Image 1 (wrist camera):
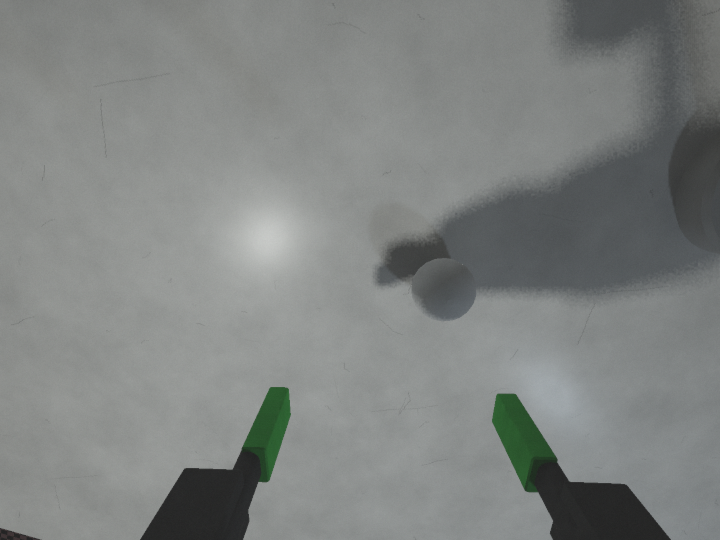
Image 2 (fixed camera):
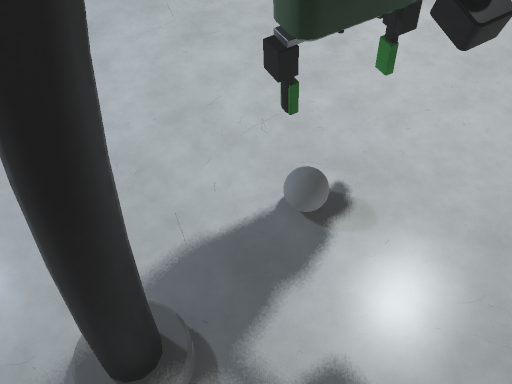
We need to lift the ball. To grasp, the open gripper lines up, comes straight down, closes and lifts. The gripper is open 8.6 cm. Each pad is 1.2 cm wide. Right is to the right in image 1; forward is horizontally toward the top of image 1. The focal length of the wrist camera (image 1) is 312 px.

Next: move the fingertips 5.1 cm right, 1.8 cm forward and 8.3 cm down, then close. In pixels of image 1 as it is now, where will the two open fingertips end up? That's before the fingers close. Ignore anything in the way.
(396, 291) and (529, 294)

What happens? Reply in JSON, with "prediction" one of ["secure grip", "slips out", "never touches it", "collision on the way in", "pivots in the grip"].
{"prediction": "secure grip"}

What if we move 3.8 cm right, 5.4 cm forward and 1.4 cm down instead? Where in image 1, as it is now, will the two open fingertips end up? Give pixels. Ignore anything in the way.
(379, 271) and (593, 275)

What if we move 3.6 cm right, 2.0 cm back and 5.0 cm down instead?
(372, 371) and (518, 375)
